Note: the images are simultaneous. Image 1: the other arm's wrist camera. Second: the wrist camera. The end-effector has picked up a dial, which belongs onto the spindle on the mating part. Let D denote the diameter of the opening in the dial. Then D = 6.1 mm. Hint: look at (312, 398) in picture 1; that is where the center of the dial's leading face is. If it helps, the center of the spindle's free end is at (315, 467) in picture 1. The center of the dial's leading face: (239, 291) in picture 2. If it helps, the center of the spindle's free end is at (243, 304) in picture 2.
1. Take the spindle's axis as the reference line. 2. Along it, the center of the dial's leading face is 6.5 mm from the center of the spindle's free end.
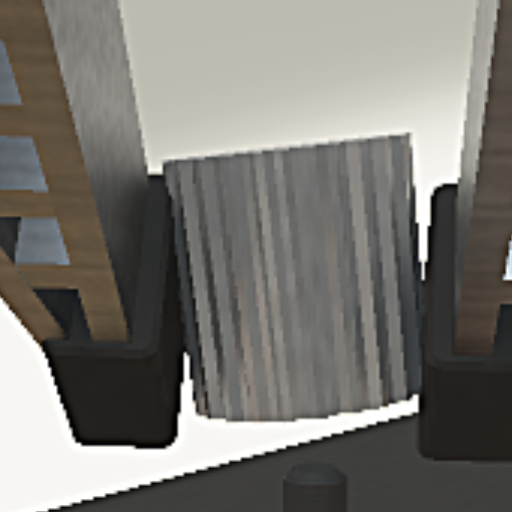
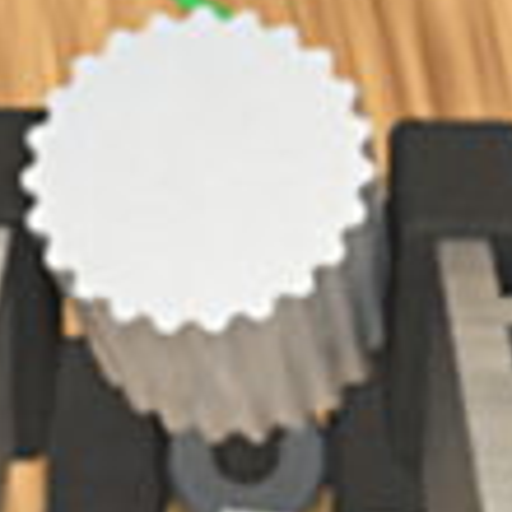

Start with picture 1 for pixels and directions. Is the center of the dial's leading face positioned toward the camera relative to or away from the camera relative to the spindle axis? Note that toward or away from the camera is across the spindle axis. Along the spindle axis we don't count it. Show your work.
Picture 1: leading end at (312, 398), spindle at (315, 467)
Picture 2: leading end at (239, 291), spindle at (243, 304)
Let g be the gap along the axis, d the offset away from picture 1's camera, and s the offset to the right in picture 1
s ≈ -0.3 mm
In picture 1 it looks 6.0 mm out along the axis: 0.97 g + 0.22 d = 6.0
In picture 2 it looks 0.9 mm out along the axis: 0.34 g + 0.94 d + 0.01 s = 0.9
Solving: g = 6.5 mm, d = -1.4 mm
Final answer: toward
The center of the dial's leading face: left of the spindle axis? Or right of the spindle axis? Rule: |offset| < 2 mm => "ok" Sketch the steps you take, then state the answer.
Leading end at (312, 398), spindle at (315, 467)
Gap along the axis ≈ 6.5 mm
Pushed straight on, it lands at (312, 471)
Its miss has a component of 3.1 px left
Scale that way ≈ 11.29 px/mm
Offset = 3.1 / 11.29 = 0.3 mm
Final answer: ok
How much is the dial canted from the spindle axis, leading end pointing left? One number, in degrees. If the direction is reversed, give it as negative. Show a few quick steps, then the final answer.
Leading end at (312, 398)
20 mm back along its center line: (286, 155)
If it were straight, that would be at (313, 154)
The difference has a component of 27.0 px left
At about 12.19 px/mm, that's 27.0 / 12.19 = 2.2 mm
Its tail end leans asin(2.2 / 20) = 6° that way, so its leading end points right
Final answer: -6
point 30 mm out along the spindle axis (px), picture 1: (317, 108)
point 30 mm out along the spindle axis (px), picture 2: (240, 122)
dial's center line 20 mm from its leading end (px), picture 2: (198, 169)
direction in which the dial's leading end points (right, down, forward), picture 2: [0.13, 0.47, 0.87]
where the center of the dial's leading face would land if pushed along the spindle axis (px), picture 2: (240, 324)
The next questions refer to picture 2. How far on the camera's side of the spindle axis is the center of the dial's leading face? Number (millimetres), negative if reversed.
1.4
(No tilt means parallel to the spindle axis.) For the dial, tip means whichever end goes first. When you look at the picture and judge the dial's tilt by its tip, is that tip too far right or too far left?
The tip is too far right.
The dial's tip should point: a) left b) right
a
